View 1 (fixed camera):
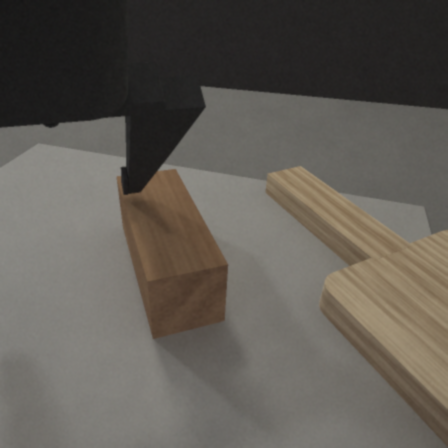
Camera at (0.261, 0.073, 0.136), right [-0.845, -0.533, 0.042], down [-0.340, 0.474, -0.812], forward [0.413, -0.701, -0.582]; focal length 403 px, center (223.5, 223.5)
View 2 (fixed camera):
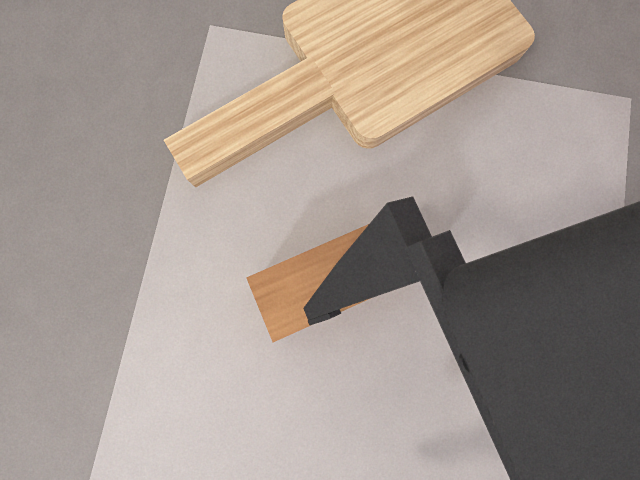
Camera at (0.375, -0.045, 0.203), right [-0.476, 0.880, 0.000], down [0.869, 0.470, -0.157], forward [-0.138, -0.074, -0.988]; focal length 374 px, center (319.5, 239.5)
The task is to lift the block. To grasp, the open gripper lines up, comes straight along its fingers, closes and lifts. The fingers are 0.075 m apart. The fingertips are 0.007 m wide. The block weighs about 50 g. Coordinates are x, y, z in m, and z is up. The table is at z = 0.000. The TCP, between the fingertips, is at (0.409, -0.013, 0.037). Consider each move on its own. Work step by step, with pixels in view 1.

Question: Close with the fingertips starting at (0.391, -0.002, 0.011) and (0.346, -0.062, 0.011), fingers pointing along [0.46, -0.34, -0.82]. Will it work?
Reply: Open fingertips: (55, 271) and (213, 239)
Their height above the table: 0.011 m
Way in: clear.
The fingers overlap it by 0.029 m from their tips.
Width at the pads: 0.031 m
Once gripped, the pads press on it head-on.
Weight: about 50 g
Center of mass: (165, 242)
The pads can hold that.
Answer: Yes.

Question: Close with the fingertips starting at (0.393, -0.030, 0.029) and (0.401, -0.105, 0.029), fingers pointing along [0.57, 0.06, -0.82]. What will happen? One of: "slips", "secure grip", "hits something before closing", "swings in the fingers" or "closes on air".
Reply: Open fingertips: (94, 208) and (178, 149)
Their height above the table: 0.029 m
Way in: clear.
The fingers overlap it by 0.007 m from their tips.
They meet a corner or a slope.
That's too steep for friction to hold.
Answer: slips

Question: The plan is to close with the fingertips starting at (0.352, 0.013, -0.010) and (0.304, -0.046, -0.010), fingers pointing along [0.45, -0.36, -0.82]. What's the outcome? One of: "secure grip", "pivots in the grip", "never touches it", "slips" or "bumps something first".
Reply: Open fingertips: (100, 367) and (268, 325)
Their height above the table: -0.010 m
Way in: a finger hits the table at (284, 327).
Answer: bumps something first
